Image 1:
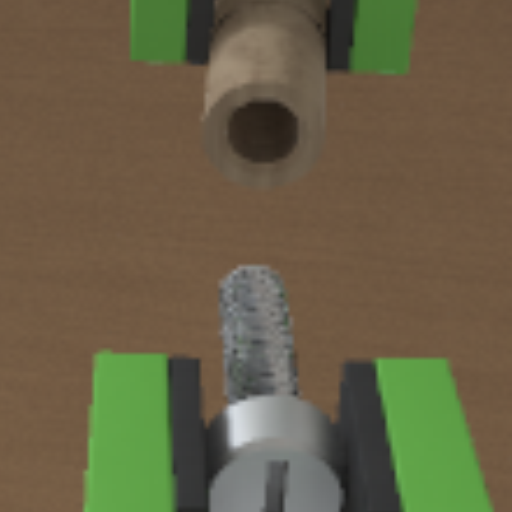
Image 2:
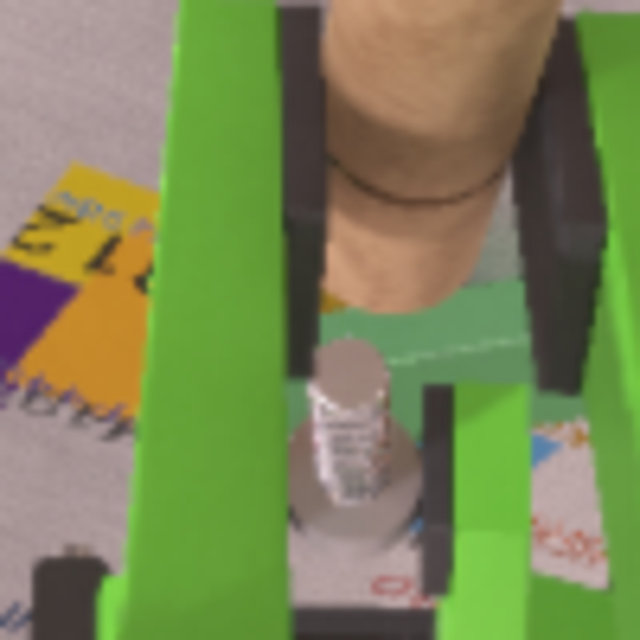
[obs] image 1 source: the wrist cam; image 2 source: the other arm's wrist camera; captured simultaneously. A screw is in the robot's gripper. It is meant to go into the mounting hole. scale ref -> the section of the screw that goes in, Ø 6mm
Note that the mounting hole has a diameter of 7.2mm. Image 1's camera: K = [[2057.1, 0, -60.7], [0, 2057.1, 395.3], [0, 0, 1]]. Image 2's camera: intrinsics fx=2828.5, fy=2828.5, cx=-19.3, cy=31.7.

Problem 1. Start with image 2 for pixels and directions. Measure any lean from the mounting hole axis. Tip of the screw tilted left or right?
Left
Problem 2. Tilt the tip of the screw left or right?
Right
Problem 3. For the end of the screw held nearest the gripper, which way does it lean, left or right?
right
